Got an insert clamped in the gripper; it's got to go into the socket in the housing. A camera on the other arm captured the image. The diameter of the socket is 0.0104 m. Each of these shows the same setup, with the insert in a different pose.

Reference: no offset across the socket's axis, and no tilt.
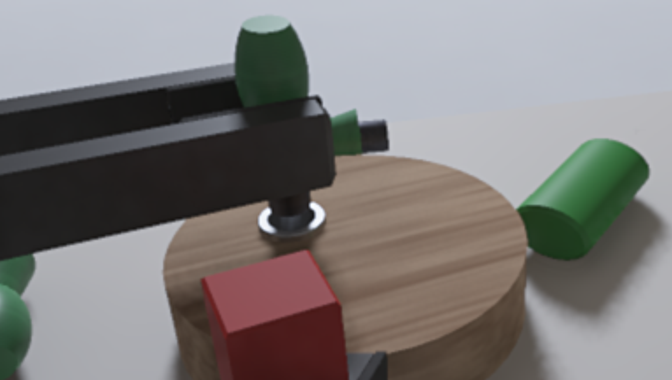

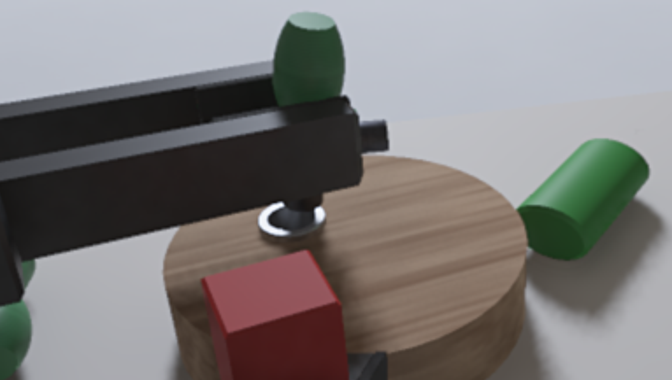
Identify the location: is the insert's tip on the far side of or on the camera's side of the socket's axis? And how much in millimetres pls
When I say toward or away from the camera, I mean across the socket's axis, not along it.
Far side, 1 mm
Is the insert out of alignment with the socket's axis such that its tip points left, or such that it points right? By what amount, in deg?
Left, 8.3 degrees
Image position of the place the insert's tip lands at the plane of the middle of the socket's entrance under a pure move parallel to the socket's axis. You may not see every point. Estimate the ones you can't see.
[303, 214]

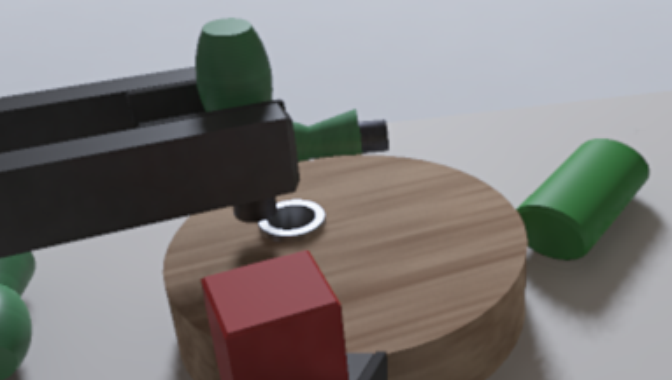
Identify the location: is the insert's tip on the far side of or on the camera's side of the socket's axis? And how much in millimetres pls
Camera's side, 1 mm
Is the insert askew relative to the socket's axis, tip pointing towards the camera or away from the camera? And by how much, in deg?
0.0 degrees
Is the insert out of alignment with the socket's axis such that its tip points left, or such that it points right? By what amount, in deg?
0.0 degrees
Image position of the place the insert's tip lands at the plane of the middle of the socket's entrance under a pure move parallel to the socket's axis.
[257, 224]

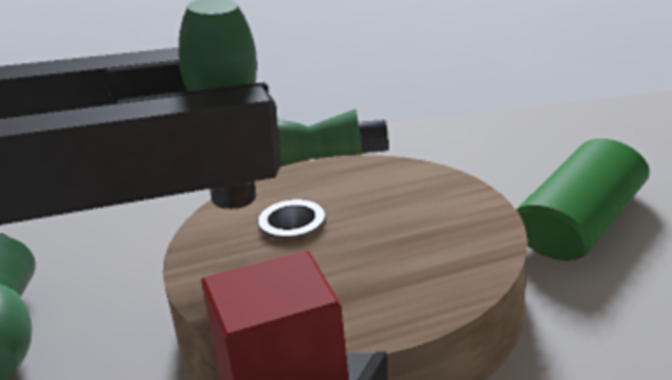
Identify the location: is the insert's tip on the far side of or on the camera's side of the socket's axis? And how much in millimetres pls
Camera's side, 2 mm
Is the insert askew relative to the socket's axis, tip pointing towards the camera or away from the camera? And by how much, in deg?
Towards, 0.6 degrees
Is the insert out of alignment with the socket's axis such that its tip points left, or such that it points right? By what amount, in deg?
Left, 2.7 degrees
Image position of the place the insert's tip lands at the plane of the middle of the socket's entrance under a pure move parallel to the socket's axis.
[239, 229]

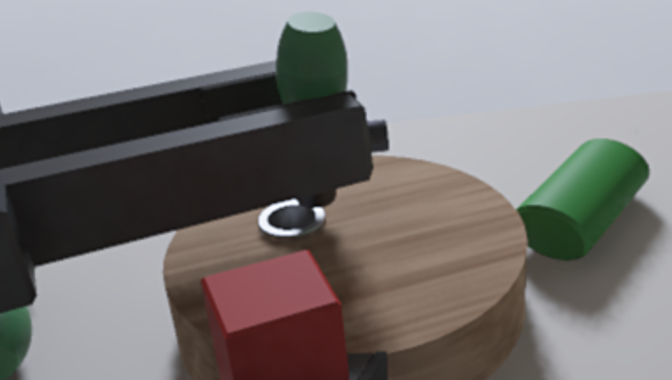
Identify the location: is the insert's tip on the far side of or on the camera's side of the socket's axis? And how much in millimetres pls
Far side, 2 mm
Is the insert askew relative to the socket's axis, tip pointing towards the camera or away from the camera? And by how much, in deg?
Away, 4.4 degrees
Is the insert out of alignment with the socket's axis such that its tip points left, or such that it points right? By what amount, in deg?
Left, 4.1 degrees
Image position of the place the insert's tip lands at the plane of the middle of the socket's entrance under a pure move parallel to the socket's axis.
[316, 210]
